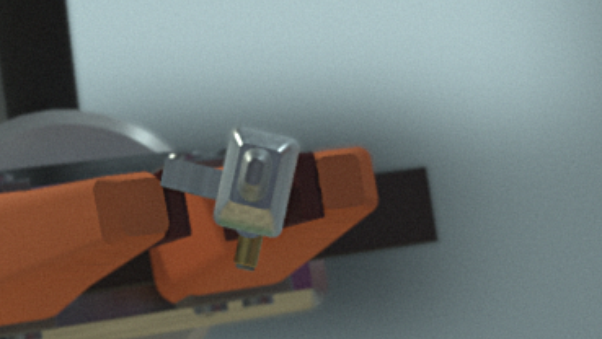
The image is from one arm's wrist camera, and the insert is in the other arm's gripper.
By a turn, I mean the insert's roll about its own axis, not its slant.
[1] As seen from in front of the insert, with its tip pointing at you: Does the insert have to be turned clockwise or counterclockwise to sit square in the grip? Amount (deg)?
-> counterclockwise, 22 deg
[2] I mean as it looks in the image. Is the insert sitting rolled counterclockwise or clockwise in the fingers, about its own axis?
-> clockwise
